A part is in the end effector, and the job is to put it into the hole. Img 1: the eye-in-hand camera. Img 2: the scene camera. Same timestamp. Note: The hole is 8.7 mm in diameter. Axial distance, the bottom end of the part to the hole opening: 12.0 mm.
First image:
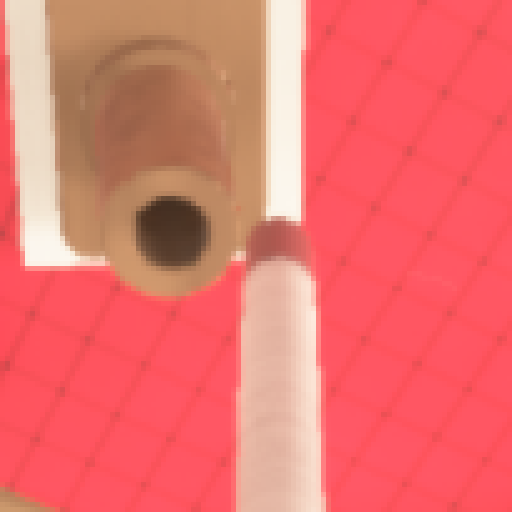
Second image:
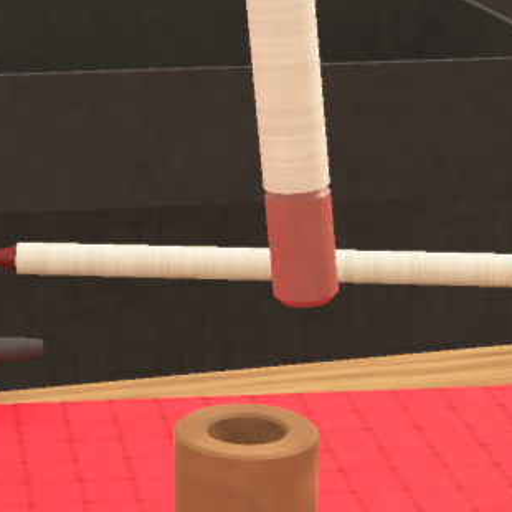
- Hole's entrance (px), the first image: (170, 234)
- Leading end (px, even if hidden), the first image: (278, 246)
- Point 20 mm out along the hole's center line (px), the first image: (178, 311)
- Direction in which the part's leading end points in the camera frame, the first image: [0.03, -0.58, 0.82]
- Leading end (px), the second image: (306, 299)
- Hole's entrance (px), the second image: (246, 428)
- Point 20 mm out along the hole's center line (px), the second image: (248, 255)
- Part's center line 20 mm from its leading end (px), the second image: (291, 129)
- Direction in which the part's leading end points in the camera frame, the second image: [0.12, 0.96, 0.25]
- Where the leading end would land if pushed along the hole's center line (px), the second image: (304, 398)
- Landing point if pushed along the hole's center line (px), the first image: (269, 202)
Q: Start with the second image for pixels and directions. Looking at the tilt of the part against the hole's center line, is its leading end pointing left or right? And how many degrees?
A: 6.0 degrees right
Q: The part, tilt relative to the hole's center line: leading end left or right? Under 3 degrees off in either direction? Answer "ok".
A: Right
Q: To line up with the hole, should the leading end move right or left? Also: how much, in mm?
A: 6.4 mm left
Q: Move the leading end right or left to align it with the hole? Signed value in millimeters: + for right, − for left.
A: -6.4
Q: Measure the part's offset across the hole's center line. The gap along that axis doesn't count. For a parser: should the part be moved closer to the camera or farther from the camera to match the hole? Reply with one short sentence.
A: It should be moved closer to the camera.
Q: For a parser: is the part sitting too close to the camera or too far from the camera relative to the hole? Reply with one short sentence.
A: It is too far from the camera.
